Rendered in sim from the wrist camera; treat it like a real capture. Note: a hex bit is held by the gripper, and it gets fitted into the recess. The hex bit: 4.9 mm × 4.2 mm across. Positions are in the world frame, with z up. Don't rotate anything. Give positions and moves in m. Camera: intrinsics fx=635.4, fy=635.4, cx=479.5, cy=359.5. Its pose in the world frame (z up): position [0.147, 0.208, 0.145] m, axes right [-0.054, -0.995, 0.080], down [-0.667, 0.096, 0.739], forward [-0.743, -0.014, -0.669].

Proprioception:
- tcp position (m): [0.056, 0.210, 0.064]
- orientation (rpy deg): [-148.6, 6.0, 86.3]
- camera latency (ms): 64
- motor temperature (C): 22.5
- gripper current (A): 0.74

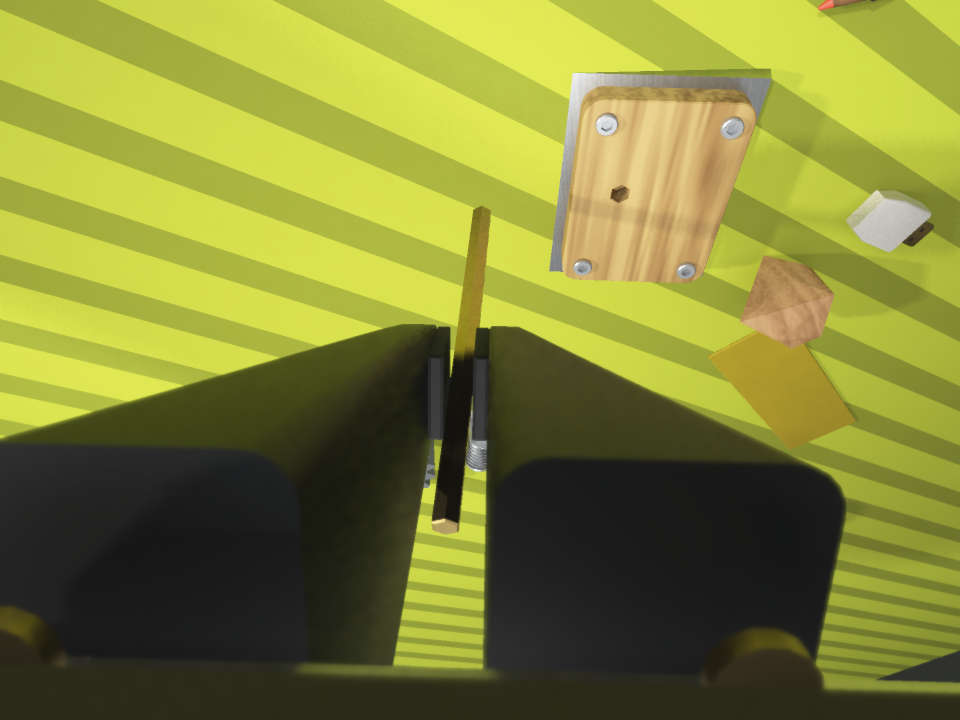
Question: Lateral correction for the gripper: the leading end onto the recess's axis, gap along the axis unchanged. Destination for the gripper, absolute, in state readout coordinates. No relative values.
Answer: [0.053, 0.175, 0.068]

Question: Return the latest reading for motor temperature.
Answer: 22.5 C
